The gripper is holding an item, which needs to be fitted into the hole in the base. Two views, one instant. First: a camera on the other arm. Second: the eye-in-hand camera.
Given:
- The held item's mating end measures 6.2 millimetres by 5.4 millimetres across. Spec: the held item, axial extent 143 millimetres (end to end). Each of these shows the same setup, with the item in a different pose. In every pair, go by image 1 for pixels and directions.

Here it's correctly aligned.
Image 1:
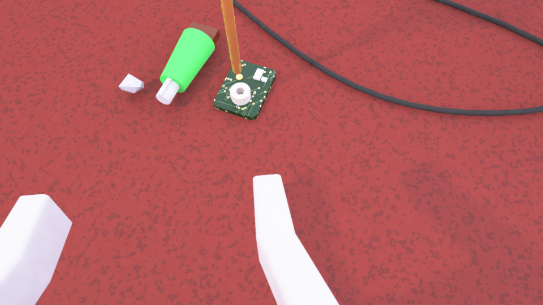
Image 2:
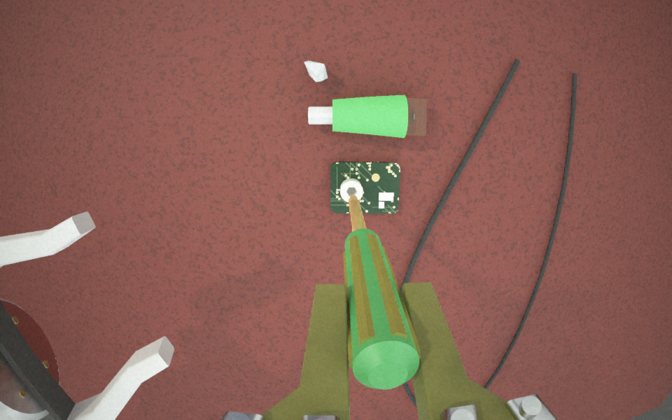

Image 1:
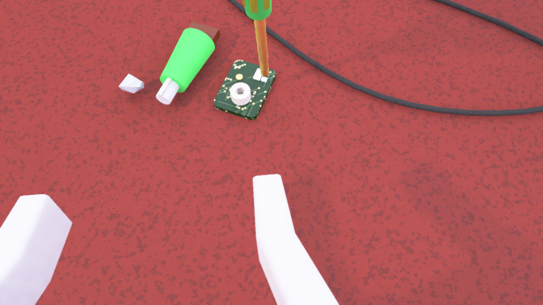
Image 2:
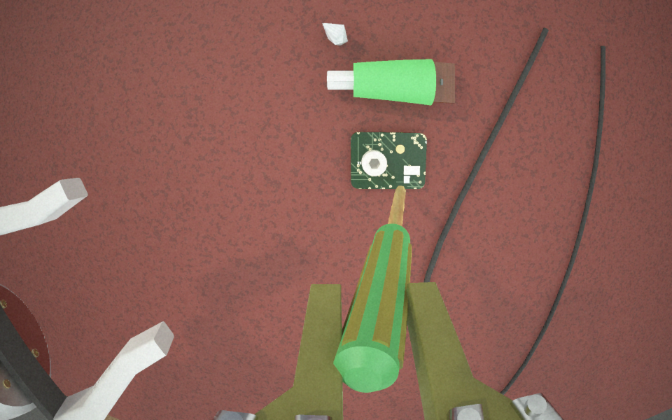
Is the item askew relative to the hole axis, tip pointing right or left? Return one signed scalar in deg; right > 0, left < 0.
2

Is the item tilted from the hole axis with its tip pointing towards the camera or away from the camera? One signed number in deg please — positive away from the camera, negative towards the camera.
11

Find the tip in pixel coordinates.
(265, 73)

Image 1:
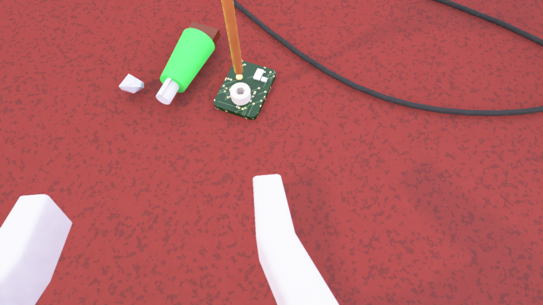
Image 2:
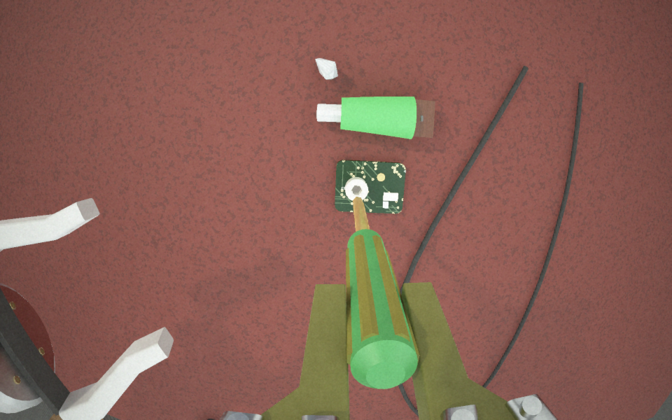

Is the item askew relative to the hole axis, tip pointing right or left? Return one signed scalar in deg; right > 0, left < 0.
1

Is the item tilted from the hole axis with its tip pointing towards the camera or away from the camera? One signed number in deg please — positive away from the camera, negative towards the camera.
1

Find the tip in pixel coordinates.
(238, 71)

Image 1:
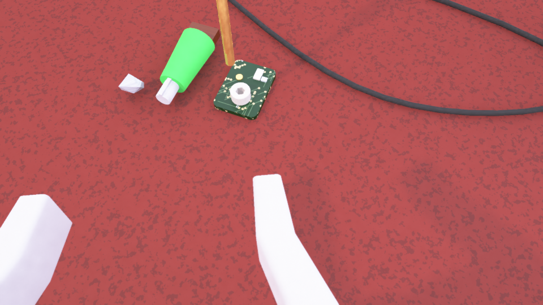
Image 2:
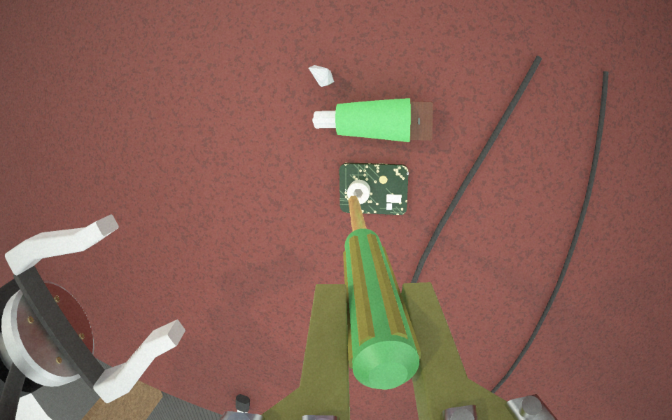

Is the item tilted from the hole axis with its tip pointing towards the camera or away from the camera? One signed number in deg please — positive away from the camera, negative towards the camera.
-12

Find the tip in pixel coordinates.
(230, 63)

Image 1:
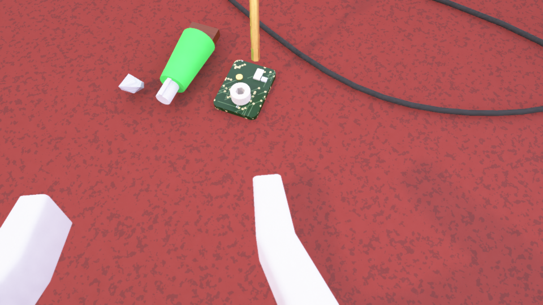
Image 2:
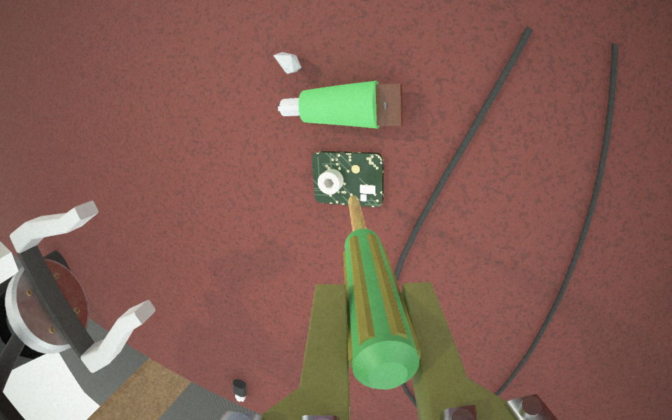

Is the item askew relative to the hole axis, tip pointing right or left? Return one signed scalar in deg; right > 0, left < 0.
-3

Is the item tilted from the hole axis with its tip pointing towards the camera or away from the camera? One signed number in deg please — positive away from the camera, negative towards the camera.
-20

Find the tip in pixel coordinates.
(255, 59)

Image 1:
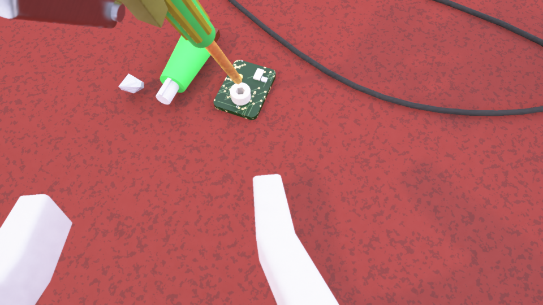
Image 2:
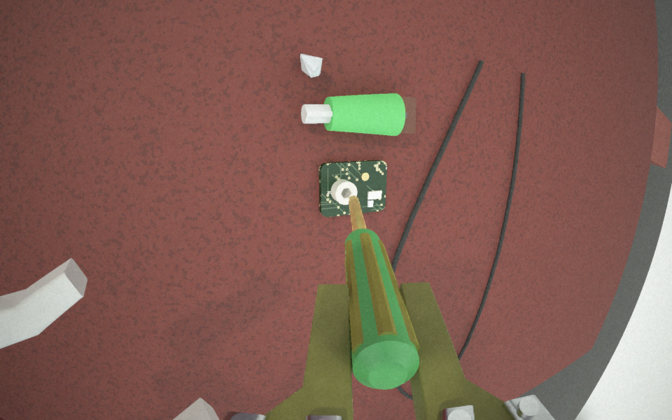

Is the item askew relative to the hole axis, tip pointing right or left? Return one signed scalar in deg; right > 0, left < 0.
11

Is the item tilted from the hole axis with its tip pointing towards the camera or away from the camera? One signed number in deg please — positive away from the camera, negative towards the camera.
18

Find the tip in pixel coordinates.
(238, 80)
